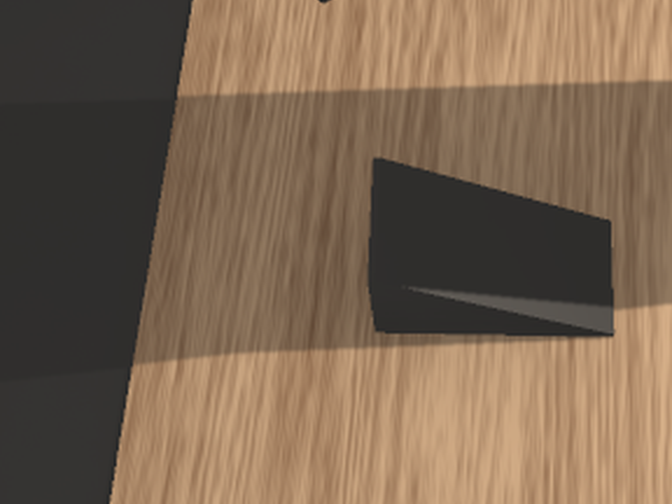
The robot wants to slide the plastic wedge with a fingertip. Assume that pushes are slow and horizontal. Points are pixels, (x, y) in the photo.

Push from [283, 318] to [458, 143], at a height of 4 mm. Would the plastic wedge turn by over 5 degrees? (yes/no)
yes
